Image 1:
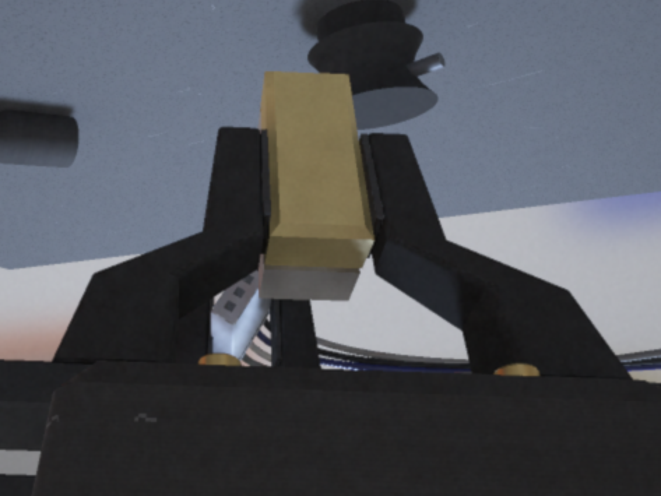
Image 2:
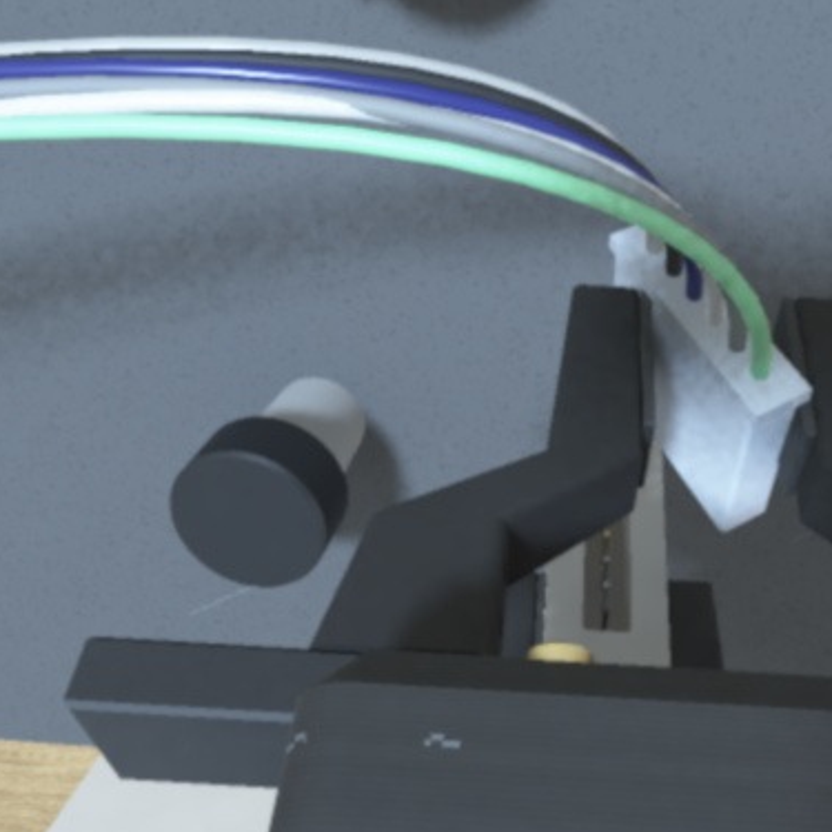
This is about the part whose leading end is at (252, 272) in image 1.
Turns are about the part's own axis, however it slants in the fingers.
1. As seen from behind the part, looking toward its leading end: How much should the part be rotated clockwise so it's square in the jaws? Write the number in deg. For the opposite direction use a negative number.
31
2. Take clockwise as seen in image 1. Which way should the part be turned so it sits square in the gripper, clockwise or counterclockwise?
counterclockwise
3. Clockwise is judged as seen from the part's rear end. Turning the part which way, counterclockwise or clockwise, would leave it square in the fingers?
clockwise
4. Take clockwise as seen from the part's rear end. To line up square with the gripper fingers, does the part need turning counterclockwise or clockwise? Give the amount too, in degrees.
31° clockwise
